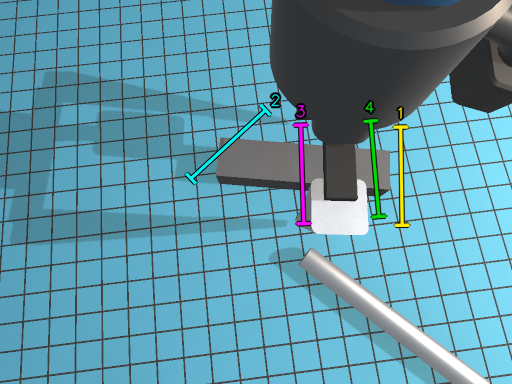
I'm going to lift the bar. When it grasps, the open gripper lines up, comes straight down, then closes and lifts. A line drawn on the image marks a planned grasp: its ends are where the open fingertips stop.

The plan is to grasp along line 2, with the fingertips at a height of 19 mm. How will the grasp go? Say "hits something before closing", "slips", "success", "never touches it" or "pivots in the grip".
slips
